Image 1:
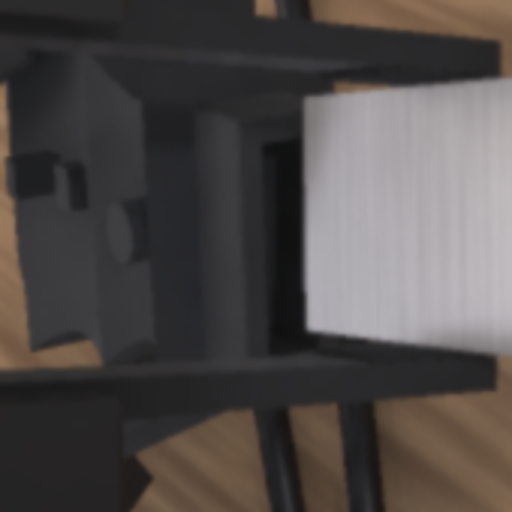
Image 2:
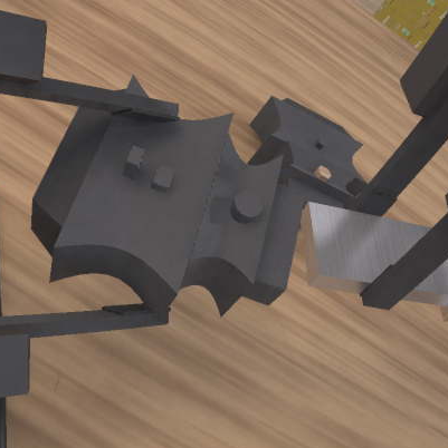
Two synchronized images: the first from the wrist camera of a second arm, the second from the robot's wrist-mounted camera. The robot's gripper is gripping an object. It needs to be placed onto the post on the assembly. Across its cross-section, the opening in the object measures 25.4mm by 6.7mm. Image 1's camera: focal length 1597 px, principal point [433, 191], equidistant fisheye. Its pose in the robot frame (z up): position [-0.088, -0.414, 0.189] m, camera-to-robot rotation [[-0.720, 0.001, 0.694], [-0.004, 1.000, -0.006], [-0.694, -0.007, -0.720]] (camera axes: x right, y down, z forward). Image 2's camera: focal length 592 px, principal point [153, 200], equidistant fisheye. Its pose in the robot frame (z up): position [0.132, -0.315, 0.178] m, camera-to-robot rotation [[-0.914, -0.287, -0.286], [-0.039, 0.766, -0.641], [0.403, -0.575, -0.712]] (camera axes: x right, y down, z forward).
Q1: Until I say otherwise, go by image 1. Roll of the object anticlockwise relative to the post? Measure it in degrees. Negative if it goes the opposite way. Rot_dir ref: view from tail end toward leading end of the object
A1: -9

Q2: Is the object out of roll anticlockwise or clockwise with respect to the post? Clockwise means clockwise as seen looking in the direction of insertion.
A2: Clockwise

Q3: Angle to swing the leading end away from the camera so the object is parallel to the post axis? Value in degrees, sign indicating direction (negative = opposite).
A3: -1

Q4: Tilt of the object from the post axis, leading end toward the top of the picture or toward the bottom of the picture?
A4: Down

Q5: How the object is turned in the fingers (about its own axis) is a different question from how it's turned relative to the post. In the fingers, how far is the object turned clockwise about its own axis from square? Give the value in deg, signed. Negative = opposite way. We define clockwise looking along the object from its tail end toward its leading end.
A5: -30
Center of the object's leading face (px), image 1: [291, 248]
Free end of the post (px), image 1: [330, 213]
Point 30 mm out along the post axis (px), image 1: [201, 210]
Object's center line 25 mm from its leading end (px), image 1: [189, 198]
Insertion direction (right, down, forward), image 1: [0.59, 0.00, -0.81]
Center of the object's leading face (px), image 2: [287, 249]
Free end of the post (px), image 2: [308, 242]
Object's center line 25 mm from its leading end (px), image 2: [203, 217]
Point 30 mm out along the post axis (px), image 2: [208, 224]
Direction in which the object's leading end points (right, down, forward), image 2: [0.93, 0.36, 0.02]
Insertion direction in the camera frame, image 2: [0.97, 0.19, 0.16]
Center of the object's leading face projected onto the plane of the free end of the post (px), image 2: [311, 253]
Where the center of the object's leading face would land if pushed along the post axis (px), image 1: [325, 250]

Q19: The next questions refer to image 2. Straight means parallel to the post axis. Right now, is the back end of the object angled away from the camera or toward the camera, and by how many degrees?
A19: Away from the camera, 8 degrees

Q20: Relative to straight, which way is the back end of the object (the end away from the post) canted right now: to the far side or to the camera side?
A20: Far side
